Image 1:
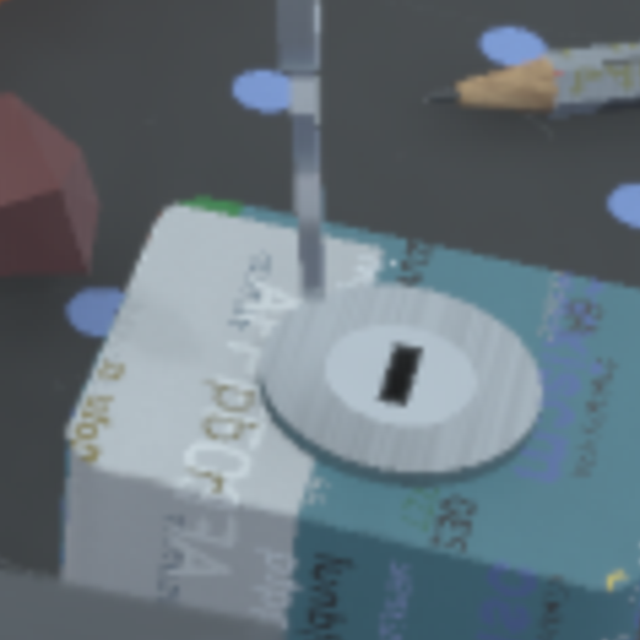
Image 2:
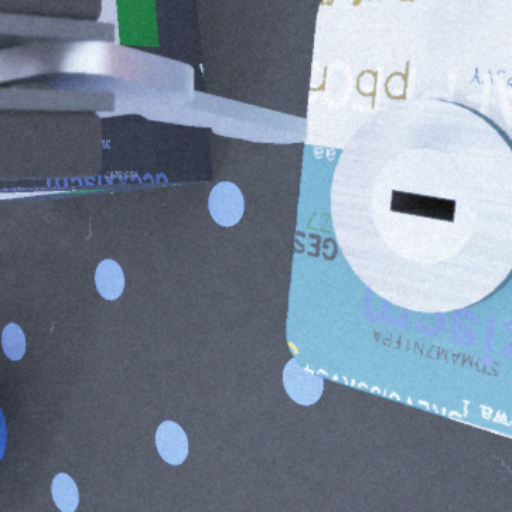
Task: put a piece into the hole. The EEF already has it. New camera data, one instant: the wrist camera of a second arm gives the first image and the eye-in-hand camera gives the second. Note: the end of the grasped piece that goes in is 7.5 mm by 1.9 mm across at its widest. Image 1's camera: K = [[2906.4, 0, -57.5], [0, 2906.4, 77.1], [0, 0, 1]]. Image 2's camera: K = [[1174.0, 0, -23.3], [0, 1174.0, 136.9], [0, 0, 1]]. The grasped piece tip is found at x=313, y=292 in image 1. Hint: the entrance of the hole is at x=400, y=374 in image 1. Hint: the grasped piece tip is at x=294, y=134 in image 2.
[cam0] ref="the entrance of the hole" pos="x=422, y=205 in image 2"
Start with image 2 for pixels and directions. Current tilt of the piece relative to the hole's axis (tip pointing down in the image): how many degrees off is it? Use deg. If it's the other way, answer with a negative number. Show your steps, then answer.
Tip at x=294, y=134
30 mm back along its center line: x=117, y=92
If it were straight, that would be at x=110, y=133
The difference has a component of 40.8 px up in the image
At about 10.11 px/mm, that's 40.8 / 10.11 = 4.0 mm
Its rear end leans asin(4.0 / 30) = 8° that way, so its tip points down in the image
So: 8
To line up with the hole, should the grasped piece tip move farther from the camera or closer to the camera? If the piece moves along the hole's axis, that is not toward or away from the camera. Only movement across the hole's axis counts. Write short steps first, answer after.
Image 2: tip at x=294, y=134, hole at x=422, y=205
Image 1: tip at x=313, y=292, hole at x=400, y=374
Let g be the gap along the axis, d the offset away from image 2's camera, and s the offset downward in image 2
s ≈ -8.7 mm
In image 2 it looks 13.0 mm out along the axis: 0.5 g + 0.86 d + 0.05 s = 13.0
In image 1 it looks 5.7 mm out along the axis: 0.76 g - 0.65 d + 0.04 s = 5.7
Solving: g = 14.2 mm, d = 7.3 mm
So: Closer
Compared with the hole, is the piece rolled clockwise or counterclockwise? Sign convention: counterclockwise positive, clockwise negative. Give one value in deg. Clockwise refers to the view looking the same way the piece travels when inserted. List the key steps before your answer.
Across its tip, its midline runs from x=294, y=126 to x=294, y=142
Matched to the hole, that would run from x=296, y=126 to x=293, y=142
So it's rolled about 12° counterclockwise
So: 12
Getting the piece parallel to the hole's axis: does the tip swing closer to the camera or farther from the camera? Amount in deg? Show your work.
Tip at x=294, y=134
30 mm back along its center line: x=117, y=92
If it were straight, that would be at x=110, y=133
The difference has a component of 5.8 px closer to the camera
At about 7.32 px/mm, that's 5.8 / 7.32 = 0.8 mm
Its rear end leans asin(0.8 / 30) = 2° that way, so its tip points farther from the camera
So: 2° closer
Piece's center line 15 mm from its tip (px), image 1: x=306, y=148
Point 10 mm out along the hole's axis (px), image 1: x=413, y=289
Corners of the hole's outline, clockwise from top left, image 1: x=394, y=342, x=423, y=349, x=406, y=407, x=376, y=401
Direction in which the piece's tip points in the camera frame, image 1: [0.11, 0.83, 0.54]
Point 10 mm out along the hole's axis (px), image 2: x=374, y=208
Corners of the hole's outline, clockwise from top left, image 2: x=392, y=189, x=456, y=200, x=454, y=222, x=389, y=211
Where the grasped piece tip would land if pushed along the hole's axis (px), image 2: x=365, y=135
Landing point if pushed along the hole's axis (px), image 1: x=298, y=417
